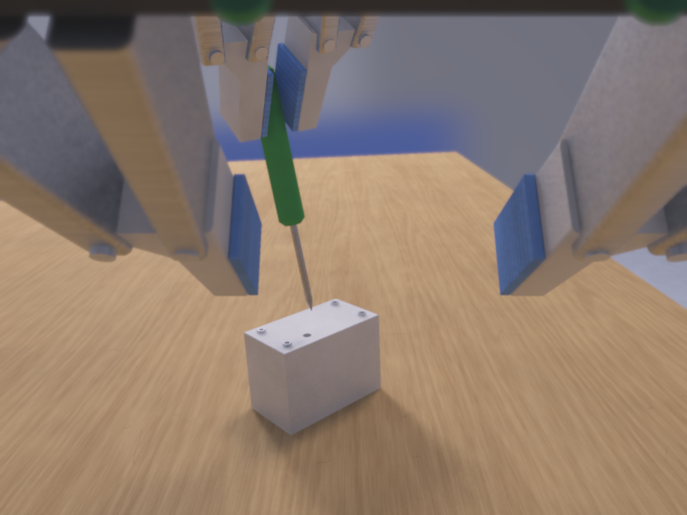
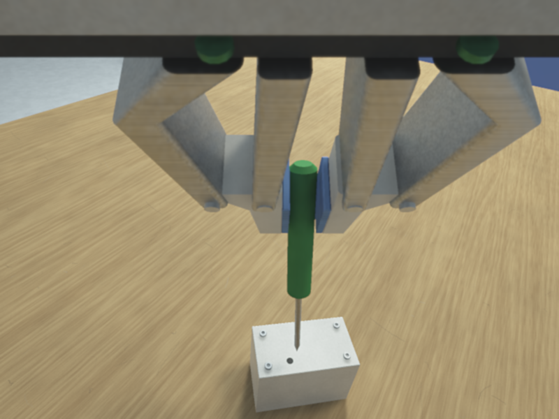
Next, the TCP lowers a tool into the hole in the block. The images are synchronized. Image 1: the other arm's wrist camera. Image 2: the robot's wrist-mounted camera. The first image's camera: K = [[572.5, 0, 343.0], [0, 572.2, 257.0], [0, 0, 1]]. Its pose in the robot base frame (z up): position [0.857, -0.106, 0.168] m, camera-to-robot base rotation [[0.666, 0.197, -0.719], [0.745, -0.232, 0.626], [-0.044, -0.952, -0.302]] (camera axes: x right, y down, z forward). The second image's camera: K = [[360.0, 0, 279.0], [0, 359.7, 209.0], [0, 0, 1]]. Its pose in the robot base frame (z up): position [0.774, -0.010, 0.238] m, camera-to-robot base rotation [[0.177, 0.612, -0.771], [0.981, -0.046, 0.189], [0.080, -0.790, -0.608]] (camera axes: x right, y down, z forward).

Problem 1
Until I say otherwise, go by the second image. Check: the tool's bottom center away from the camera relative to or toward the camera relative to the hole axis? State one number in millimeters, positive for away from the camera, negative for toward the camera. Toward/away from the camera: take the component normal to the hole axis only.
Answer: -0.6
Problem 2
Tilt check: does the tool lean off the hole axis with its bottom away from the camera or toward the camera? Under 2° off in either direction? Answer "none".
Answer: toward
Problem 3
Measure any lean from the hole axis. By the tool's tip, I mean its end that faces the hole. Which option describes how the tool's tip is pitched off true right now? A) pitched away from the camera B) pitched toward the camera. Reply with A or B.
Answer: B
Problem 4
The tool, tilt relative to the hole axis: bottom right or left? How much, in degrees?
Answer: right, 6°
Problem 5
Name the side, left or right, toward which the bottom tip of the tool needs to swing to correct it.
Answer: left
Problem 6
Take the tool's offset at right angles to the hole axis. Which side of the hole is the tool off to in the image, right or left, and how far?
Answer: Right, 2.5 mm
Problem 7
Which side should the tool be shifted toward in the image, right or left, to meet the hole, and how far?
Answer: Left, 2.5 mm
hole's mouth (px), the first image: [307, 335]
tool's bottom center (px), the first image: [311, 310]
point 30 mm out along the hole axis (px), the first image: [302, 268]
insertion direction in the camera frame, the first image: [0.04, 0.95, 0.30]
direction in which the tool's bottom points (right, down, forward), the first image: [0.19, 0.96, 0.21]
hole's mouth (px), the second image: [289, 360]
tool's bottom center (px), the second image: [296, 351]
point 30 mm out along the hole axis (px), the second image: [296, 326]
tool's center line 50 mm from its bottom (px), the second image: [299, 271]
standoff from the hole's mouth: 11.2 mm
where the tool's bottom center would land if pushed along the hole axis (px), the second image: [294, 363]
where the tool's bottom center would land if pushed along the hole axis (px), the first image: [313, 334]
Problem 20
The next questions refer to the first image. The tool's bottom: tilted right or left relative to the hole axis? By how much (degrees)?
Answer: right, 8°
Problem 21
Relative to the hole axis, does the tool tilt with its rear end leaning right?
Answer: no
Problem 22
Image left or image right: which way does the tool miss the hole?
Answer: Image right
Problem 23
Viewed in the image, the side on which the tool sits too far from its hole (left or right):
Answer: Right
